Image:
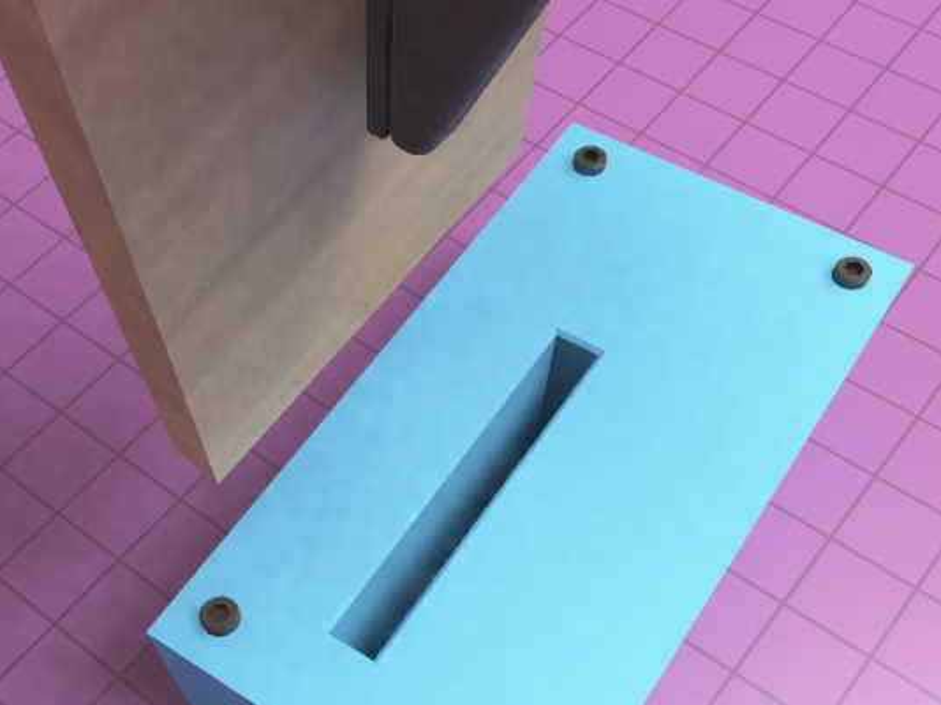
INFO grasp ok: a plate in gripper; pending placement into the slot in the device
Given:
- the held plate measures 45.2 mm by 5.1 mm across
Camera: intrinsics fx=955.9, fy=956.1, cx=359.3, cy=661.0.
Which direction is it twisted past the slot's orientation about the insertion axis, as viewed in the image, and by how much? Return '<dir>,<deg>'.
clockwise,5
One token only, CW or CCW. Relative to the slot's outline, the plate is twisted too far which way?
CW
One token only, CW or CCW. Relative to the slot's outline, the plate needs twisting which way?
CCW
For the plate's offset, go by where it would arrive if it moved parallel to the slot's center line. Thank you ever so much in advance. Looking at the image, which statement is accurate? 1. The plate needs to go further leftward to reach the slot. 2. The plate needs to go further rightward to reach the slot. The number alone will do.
2
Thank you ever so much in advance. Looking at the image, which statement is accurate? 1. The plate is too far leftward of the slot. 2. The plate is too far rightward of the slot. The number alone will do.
1
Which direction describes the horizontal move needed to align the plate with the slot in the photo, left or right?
Right
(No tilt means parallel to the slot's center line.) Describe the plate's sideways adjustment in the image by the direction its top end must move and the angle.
Left, 2°
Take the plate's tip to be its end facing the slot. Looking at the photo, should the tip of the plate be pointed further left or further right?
It should be pointed further right.
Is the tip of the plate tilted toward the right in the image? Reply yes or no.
no
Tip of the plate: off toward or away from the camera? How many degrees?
Away, 10°
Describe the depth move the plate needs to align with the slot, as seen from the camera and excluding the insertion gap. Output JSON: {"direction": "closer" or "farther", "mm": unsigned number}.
{"direction": "closer", "mm": 9}
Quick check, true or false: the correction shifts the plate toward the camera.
True
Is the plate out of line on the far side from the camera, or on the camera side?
On the far side from the camera, 9 mm.
